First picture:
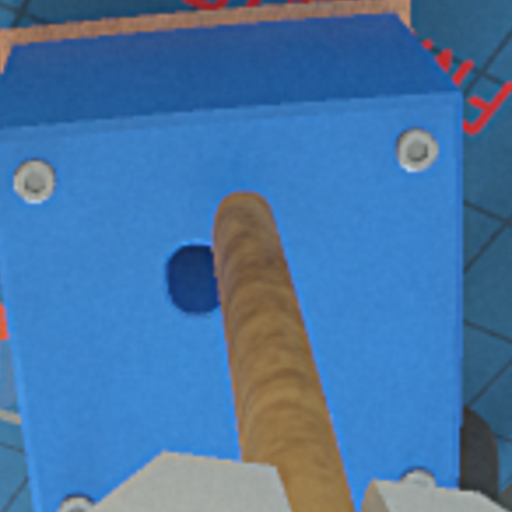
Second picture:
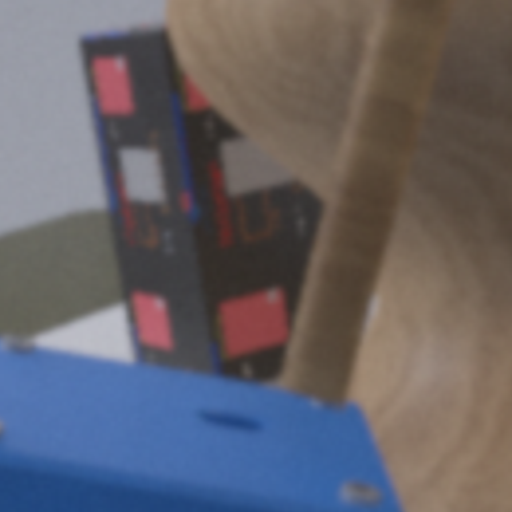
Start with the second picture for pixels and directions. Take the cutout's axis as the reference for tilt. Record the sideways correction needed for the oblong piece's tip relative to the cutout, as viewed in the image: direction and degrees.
Right, 2°

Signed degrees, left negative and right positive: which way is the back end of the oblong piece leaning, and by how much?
+2°

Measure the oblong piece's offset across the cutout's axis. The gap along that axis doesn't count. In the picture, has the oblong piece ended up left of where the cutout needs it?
No

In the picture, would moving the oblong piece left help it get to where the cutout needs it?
Yes

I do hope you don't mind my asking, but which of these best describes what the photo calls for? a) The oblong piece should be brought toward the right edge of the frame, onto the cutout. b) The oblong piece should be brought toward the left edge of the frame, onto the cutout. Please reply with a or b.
b

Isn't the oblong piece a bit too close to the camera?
Yes

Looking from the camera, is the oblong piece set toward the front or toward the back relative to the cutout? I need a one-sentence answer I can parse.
It is set toward the front.
